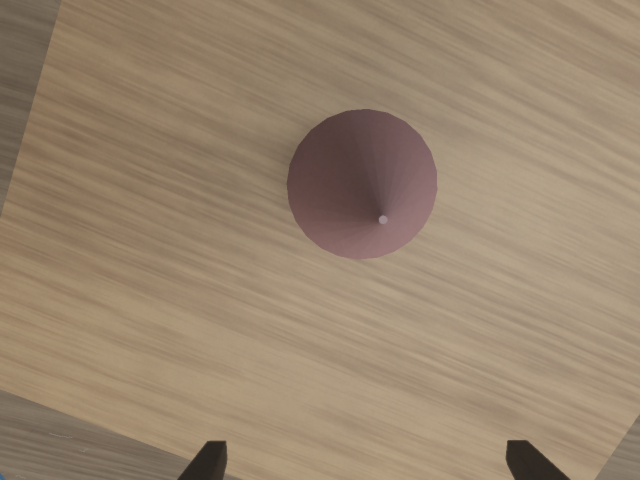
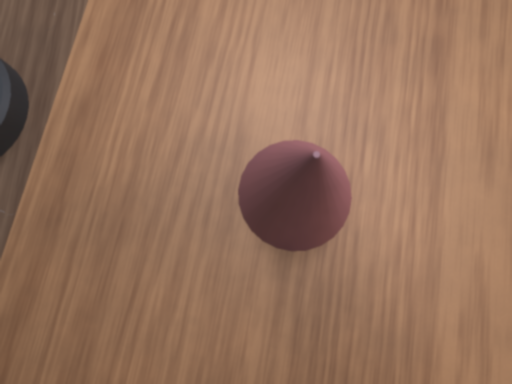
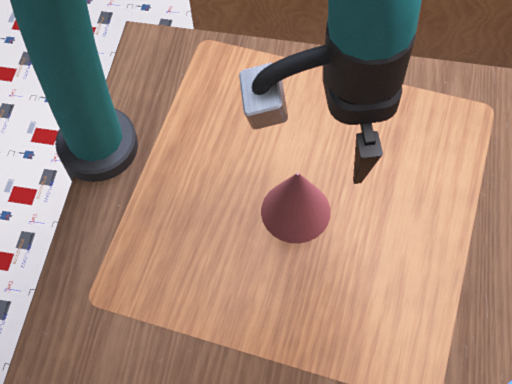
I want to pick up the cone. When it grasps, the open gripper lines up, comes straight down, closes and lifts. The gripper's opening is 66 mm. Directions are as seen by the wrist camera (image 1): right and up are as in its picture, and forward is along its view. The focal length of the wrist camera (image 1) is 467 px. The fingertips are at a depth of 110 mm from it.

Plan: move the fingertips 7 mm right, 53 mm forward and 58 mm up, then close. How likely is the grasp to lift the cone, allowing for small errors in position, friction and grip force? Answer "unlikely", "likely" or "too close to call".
too close to call

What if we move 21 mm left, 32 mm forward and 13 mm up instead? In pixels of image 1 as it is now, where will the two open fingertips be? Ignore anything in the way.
(177, 359) and (394, 359)

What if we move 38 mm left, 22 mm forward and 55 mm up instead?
(108, 222) and (339, 220)

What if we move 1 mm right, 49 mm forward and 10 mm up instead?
(259, 356) and (452, 356)

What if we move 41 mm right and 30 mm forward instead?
(384, 405) and (604, 404)
